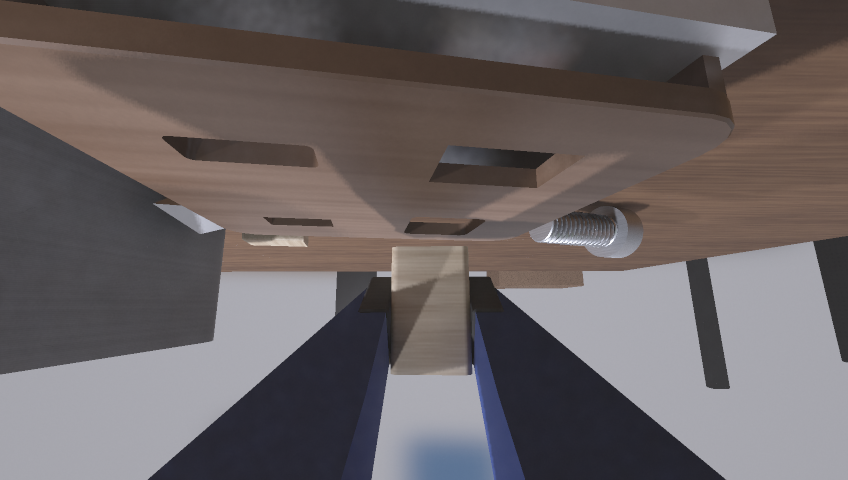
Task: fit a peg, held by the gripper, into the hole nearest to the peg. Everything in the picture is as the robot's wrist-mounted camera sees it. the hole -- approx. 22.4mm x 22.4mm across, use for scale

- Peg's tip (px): [429, 252]
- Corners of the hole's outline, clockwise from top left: [412, 216], [488, 219], [464, 235], [403, 233]
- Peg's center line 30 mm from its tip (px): [431, 354]
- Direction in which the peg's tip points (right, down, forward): [0.00, -0.98, 0.19]
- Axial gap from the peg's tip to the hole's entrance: 8.6 mm
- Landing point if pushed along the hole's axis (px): [429, 225]
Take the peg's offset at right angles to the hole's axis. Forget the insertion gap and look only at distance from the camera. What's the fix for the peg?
Move it away from the camera.
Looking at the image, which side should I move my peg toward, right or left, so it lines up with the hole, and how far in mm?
Right, 3.9 mm
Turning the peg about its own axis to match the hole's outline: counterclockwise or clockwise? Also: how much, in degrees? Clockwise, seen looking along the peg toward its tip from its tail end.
Clockwise, 12 degrees
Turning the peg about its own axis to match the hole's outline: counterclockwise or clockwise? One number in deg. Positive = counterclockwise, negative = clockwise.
-12
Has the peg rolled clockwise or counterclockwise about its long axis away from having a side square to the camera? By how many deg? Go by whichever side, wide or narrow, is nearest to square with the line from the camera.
0 degrees
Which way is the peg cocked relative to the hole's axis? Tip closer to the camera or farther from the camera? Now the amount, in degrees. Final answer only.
0 degrees
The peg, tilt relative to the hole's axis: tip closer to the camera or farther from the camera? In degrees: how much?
0 degrees
